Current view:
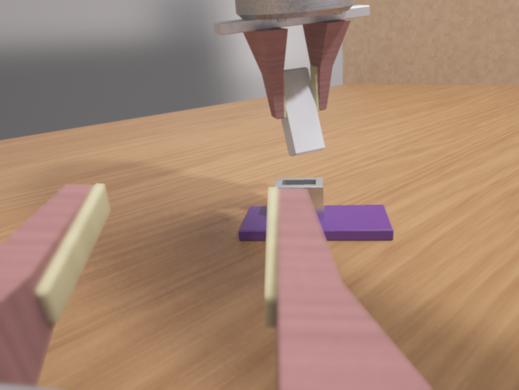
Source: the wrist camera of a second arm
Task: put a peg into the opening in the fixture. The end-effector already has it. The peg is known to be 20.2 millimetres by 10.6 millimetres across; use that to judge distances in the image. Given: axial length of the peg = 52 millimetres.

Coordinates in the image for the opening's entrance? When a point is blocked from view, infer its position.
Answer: [298, 182]
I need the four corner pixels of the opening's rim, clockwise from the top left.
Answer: [282, 180], [316, 179], [315, 184], [281, 185]
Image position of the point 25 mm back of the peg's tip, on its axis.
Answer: [298, 113]
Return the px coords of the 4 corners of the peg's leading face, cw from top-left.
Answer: [291, 156], [297, 155], [322, 149], [316, 151]
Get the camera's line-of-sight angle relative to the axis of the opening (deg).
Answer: 74
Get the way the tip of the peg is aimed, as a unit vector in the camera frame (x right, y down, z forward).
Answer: [0.22, 0.98, 0.03]
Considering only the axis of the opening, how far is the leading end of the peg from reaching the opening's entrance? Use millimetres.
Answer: 18.1 mm
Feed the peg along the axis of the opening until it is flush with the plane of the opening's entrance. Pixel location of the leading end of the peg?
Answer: [308, 181]
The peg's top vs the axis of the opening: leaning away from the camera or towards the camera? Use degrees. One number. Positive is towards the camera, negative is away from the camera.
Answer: -14
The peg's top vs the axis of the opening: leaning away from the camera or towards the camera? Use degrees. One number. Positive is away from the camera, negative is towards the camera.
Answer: +14
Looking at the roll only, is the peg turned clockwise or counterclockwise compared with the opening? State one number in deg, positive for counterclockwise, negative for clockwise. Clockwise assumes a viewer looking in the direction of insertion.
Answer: +30
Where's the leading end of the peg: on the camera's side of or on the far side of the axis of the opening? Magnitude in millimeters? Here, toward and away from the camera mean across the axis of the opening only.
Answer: Can't tell exactly from this view: somewhere between 7.0 mm to the camera's side and 3.0 mm to the far side. A closer look or another angle would help.
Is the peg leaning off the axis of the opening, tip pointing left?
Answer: No
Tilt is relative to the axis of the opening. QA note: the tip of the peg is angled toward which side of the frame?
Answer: Right
